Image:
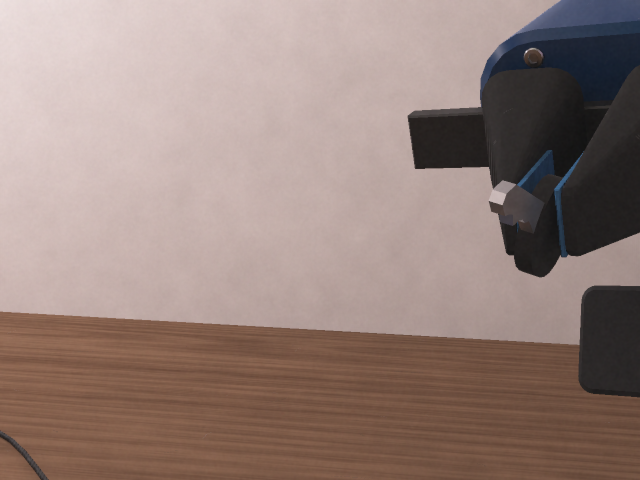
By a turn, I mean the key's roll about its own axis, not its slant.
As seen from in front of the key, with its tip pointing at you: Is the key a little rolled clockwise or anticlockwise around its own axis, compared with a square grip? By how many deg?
Clockwise, 17°
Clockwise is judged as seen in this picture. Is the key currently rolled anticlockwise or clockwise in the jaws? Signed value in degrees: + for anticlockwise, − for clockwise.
-17
